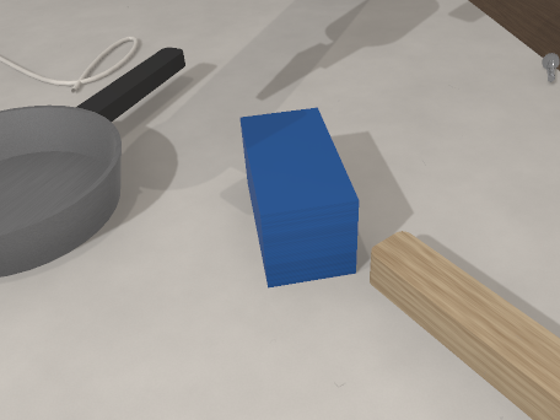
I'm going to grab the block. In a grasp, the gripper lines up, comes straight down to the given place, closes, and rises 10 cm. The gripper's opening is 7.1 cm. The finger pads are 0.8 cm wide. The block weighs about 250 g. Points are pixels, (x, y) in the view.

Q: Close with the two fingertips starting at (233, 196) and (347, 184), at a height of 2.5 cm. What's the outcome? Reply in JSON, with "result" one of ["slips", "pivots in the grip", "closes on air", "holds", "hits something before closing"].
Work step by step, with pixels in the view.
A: Way in: clear.
The fingers overlap it by 2.9 cm from their tips.
Width at the pads: 5.1 cm
Once gripped, the pads press on it head-on.
Weight: about 250 g
Center of mass: (294, 191), 0.3 cm horizontally from the middle of where it's gripped
The pads can hold that.
Answer: {"result": "holds"}
